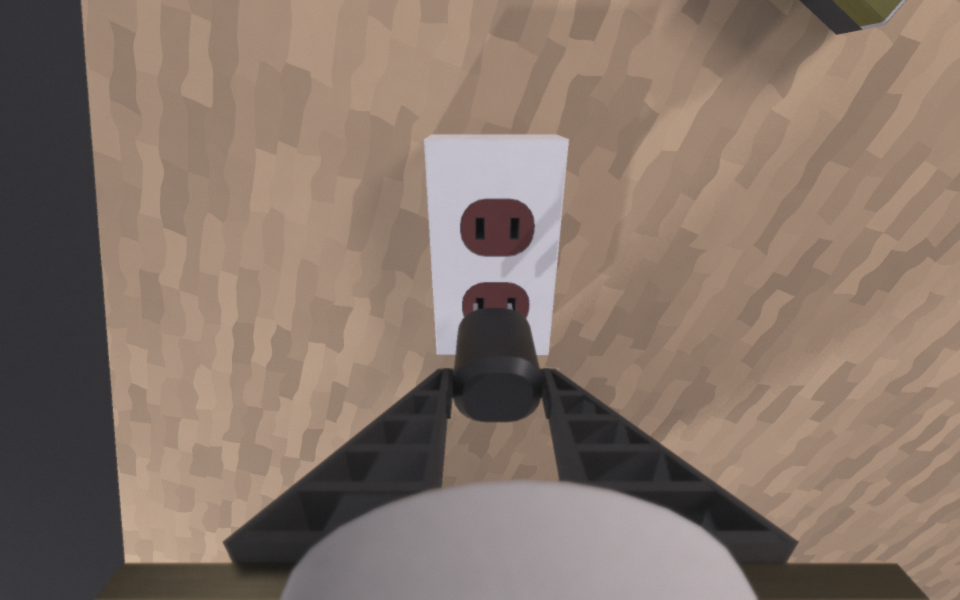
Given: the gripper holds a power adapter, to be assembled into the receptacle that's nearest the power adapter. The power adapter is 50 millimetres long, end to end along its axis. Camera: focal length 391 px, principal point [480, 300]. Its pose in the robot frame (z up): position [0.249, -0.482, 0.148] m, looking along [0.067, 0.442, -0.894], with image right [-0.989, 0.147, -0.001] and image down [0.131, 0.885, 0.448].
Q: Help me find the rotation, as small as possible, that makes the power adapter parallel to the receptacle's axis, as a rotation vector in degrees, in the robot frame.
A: [0, 0, 0]
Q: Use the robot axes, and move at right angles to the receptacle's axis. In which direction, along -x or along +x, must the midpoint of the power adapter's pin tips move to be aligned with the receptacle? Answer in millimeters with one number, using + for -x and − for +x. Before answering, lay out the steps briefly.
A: Move right ≈ 1.4 mm, along [-1.00, 0.07, 0.00]
Move farther from the camera ≈ 3.1 mm, along [0.07, 1.00, 0.00]
x: 1.4 × -1.0 + 3.1 × 0.07 = -1.2 mm
So: 1.2
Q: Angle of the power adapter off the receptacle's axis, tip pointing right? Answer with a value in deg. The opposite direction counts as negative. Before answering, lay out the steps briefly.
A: Tip at [492, 310]
30 mm back along its center line: [495, 355]
If it were straight, that would be at [495, 355]
The difference has a component of 0.1 px right
At about 3.22 px/mm, that's 0.1 / 3.22 = 0.0 mm
Its tail end leans asin(0.0 / 30) = 0° that way
So: 0
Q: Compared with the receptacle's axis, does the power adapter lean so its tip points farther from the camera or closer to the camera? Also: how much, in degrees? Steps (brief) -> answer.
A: If it were straight, the power adapter would be seen about 28° from end-on
It's seen about 28° from end-on
Its tail end leans 28 - 28 = 0°
So: 0°
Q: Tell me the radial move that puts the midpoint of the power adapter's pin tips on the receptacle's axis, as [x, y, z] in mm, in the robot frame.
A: [-1.1, 3.2, 0.0]
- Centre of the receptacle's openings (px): [495, 306]
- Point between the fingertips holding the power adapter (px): [496, 375]
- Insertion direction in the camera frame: [0.00, -0.45, 0.89]
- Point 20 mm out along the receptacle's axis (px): [497, 332]
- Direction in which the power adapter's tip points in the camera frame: [0.00, -0.45, 0.89]
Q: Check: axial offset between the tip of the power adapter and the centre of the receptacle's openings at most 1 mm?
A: No
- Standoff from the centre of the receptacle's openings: 8.5 mm
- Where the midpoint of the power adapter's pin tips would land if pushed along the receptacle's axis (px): [491, 300]
